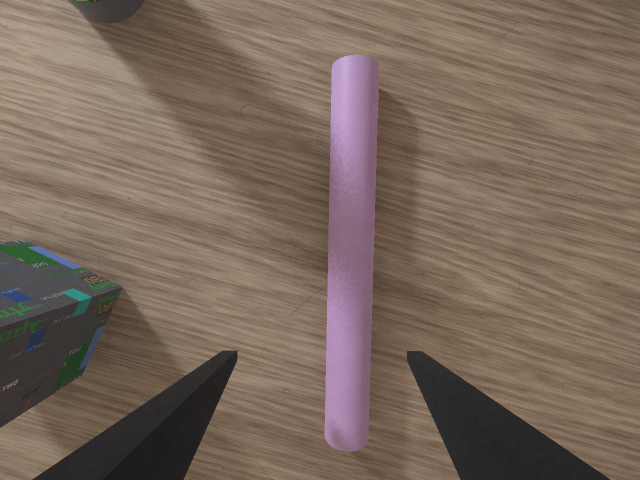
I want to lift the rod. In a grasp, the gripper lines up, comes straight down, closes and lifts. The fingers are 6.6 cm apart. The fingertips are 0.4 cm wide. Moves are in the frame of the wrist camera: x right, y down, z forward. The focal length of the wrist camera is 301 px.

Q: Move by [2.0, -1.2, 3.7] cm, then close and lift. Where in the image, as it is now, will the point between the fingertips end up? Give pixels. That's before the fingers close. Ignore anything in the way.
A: [361, 303]

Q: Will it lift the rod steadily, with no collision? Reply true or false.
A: true

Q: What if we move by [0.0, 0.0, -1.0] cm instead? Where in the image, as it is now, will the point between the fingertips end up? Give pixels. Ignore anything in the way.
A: [322, 365]

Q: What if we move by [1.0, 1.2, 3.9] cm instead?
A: [341, 348]

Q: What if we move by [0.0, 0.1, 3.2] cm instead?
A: [321, 331]
